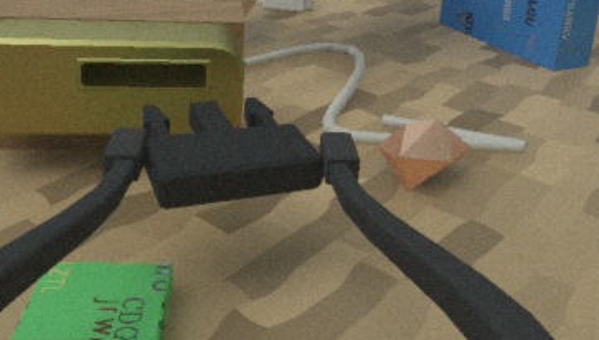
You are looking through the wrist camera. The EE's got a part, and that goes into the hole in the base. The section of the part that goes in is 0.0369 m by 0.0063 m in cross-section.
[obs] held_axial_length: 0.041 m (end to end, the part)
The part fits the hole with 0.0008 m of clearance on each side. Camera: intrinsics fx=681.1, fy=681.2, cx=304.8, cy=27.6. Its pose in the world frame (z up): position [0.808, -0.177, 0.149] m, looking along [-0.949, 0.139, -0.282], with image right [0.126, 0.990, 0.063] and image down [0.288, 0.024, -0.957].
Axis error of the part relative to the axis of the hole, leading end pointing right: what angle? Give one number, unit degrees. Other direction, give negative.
-16
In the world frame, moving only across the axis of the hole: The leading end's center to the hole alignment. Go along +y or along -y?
-y
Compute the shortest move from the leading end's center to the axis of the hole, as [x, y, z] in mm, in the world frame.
[0.0, -18.2, 1.8]
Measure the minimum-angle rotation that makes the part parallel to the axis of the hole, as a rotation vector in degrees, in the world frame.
[0, -2, -16]
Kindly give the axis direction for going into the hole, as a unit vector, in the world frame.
[-1.00, 0.00, 0.00]
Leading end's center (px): (201, 111)
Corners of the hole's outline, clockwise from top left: (80, 62), (206, 64), (205, 87), (81, 86)
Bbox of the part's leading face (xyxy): [142, 96, 257, 126]
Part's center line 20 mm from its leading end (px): (221, 143)
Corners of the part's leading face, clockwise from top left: (143, 105), (257, 96), (255, 116), (142, 126)
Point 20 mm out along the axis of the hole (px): (137, 100)
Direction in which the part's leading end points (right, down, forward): [-0.39, -0.31, 0.86]
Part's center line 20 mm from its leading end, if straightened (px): (199, 142)
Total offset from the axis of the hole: 18.3 mm
